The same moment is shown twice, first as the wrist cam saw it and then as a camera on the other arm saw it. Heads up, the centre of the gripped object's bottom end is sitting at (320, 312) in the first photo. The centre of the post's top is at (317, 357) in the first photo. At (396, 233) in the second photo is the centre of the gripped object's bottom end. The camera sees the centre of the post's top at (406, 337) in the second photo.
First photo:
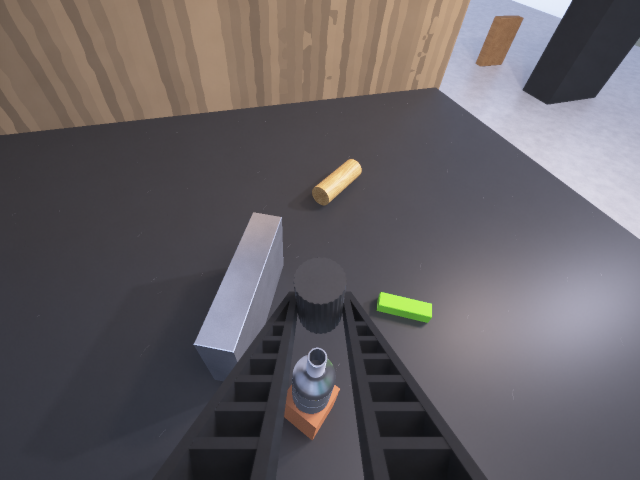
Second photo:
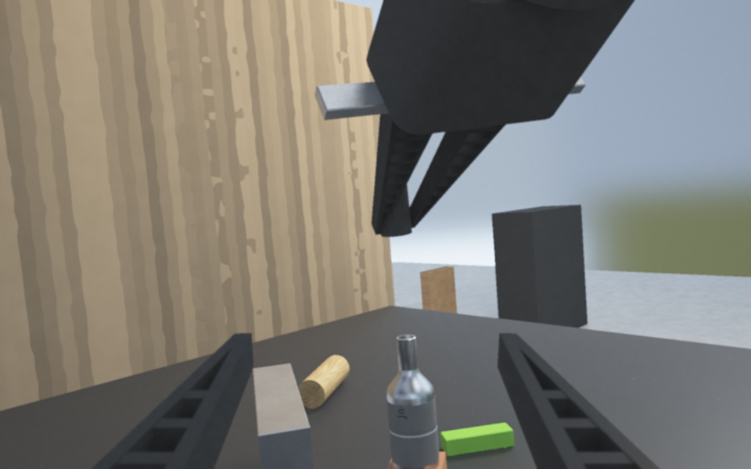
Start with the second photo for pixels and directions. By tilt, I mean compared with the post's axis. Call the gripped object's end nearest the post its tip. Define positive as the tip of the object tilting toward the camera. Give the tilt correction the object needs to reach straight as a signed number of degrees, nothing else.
6
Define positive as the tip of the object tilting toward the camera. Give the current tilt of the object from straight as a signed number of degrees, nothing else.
-6
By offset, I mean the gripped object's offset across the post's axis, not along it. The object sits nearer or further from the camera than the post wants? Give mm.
Nearer, 4.9 mm.
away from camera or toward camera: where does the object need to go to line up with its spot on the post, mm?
away from camera, 4.9 mm
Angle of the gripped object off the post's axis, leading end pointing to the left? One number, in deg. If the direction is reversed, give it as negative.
-2
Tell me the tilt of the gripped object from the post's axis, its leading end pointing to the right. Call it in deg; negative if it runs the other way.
2
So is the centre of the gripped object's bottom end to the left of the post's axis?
Yes
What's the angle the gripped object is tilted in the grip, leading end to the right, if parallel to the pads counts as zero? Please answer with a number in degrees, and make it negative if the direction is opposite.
0
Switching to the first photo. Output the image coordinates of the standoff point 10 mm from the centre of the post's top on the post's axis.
(318, 350)
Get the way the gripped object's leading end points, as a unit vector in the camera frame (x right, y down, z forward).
[0.00, 0.59, 0.81]
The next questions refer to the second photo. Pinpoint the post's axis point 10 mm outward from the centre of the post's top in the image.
(404, 320)
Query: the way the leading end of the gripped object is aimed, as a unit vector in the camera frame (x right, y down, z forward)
[0.11, 0.98, 0.18]
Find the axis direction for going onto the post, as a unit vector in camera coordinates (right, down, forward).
[0.08, 0.99, 0.07]
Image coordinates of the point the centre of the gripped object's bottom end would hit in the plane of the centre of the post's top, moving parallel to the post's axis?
(404, 339)
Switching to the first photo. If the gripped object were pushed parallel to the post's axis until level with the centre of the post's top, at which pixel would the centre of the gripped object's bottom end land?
(312, 364)
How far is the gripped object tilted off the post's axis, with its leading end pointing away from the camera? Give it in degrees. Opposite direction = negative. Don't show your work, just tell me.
5
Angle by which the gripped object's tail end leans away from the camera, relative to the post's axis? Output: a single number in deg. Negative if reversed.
-5
